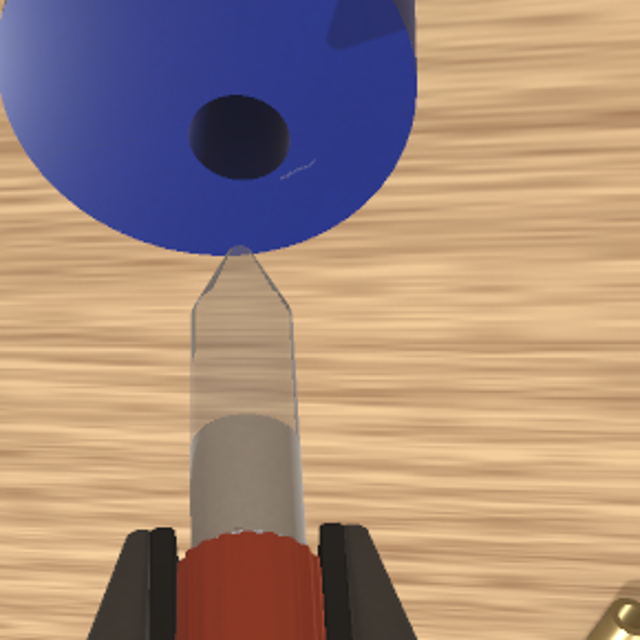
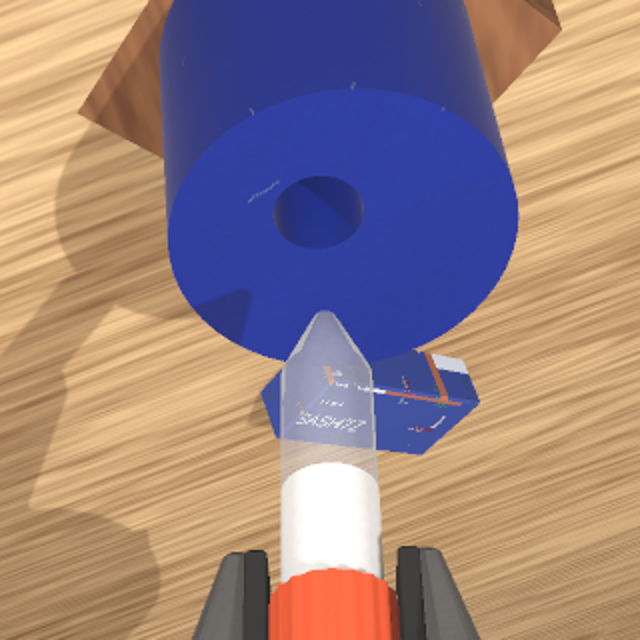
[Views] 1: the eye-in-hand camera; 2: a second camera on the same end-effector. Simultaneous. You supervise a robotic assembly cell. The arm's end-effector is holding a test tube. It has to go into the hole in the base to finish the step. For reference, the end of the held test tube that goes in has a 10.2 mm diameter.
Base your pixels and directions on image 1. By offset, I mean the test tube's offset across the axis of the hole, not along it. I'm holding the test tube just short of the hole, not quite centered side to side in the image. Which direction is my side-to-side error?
Rightward.

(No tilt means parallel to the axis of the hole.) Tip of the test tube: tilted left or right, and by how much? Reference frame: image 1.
Left by 5°

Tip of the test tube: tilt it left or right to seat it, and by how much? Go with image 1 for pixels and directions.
Right by 5°

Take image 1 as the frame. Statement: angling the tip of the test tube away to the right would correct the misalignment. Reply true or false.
true
